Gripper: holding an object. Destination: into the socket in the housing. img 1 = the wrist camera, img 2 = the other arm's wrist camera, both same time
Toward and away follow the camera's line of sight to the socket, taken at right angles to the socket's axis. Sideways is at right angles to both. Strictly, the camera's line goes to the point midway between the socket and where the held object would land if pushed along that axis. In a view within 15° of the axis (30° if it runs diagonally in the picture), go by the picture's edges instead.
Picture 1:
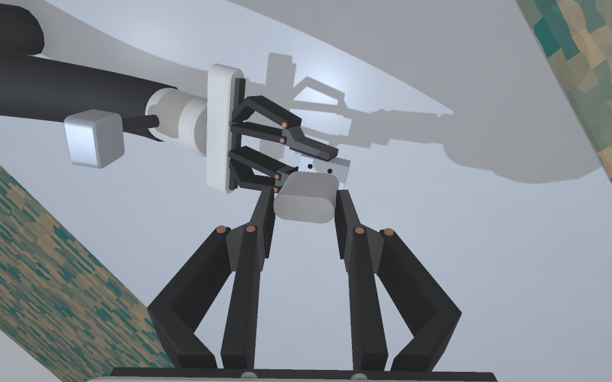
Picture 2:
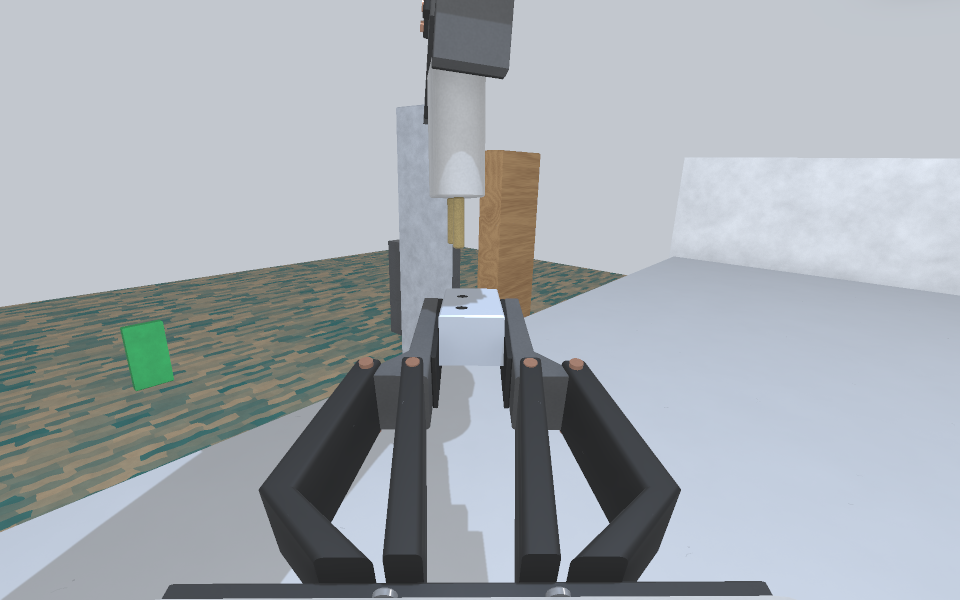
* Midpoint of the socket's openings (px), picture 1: [320, 168]
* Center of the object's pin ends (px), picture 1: [316, 174]
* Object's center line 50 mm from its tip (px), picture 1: [306, 199]
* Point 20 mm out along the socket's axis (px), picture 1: [316, 176]
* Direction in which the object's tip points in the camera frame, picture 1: [0.17, -0.41, 0.90]
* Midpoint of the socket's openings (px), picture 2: [462, 301]
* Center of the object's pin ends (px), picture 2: [455, 245]
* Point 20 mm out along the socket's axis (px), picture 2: [462, 253]
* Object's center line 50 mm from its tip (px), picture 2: [454, 110]
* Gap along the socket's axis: 0.0229 m
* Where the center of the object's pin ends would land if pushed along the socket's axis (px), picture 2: [455, 301]
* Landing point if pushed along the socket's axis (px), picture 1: [320, 166]

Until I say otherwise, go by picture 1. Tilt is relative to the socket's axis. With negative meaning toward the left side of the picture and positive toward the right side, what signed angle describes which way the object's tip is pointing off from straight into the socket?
-1.7°

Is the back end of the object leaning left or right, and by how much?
Right, 1.7°

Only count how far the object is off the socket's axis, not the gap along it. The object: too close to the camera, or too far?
Too close

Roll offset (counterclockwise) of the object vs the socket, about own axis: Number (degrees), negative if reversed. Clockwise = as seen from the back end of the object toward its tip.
+9.0

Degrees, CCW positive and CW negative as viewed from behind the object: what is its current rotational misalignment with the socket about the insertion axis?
9.0°

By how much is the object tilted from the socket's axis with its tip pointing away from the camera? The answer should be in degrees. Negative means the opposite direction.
+0.8

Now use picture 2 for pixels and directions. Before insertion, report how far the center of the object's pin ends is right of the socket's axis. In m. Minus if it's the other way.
-0.0026

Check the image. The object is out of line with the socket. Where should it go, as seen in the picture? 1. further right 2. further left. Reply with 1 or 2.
1
